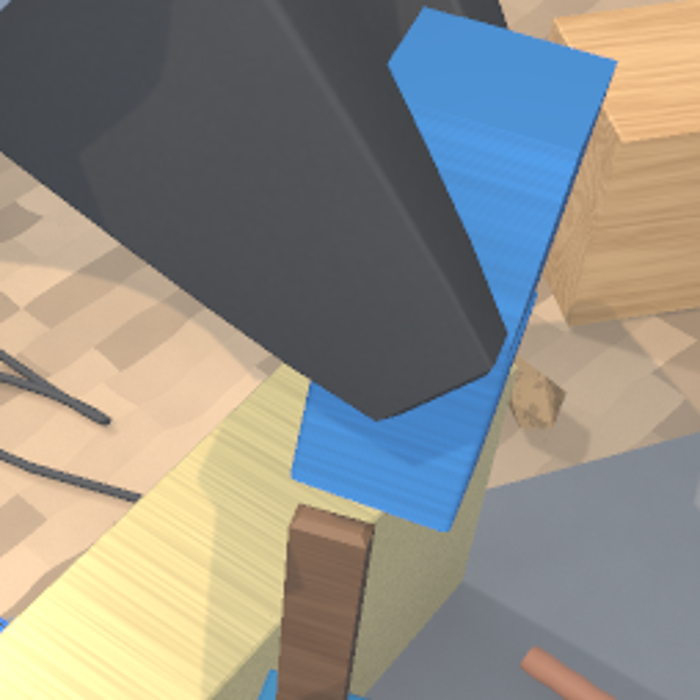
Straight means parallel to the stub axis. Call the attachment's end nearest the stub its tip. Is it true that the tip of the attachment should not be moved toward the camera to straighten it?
Yes
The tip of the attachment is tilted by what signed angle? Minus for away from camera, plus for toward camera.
+6°
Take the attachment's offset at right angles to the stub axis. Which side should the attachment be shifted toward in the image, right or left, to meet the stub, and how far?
Left, 4.7 mm
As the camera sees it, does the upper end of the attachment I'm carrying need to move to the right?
No
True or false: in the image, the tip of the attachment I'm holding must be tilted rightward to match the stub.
True
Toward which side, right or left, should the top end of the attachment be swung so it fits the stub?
left
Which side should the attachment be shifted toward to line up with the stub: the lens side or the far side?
the far side
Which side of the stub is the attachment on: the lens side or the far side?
the lens side
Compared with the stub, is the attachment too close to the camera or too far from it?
Too close
